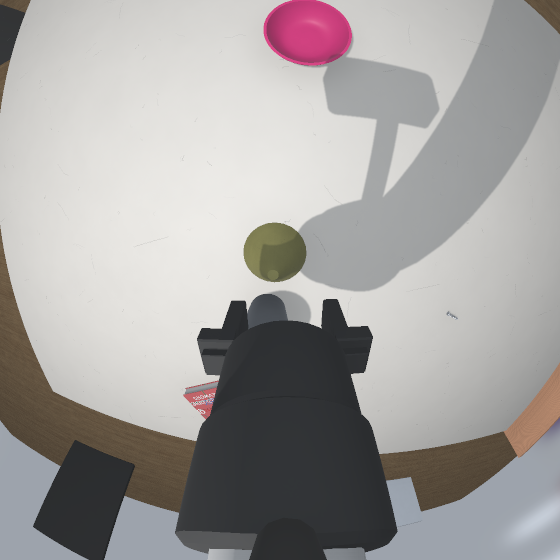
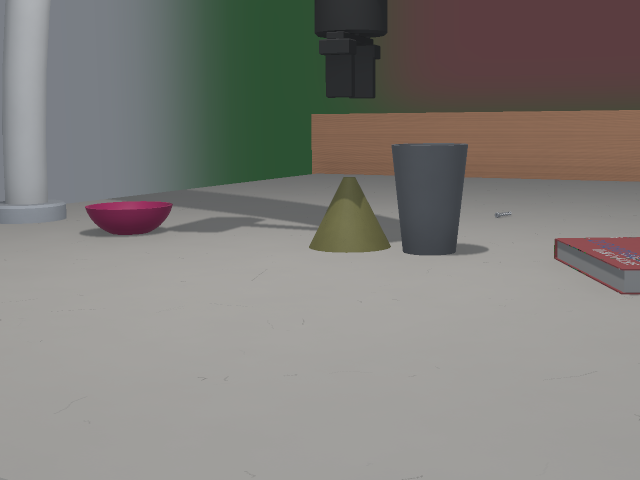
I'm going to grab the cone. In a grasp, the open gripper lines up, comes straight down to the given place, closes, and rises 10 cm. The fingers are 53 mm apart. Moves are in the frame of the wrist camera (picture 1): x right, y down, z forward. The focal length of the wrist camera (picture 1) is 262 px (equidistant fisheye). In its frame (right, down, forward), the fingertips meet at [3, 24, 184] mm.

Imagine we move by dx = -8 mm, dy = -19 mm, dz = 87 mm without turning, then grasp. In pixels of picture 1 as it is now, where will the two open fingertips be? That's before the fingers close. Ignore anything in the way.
[249, 285] and [300, 284]

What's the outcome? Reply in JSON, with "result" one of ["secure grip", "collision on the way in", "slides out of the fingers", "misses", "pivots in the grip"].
{"result": "slides out of the fingers"}

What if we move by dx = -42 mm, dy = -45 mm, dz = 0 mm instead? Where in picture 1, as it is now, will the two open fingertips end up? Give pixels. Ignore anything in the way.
[191, 251] and [262, 249]

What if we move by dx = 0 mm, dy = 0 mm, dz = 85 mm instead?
[257, 303] and [308, 302]

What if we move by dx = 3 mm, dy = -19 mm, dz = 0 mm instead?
[251, 287] and [326, 286]

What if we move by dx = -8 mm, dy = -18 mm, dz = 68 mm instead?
[247, 286] and [302, 285]
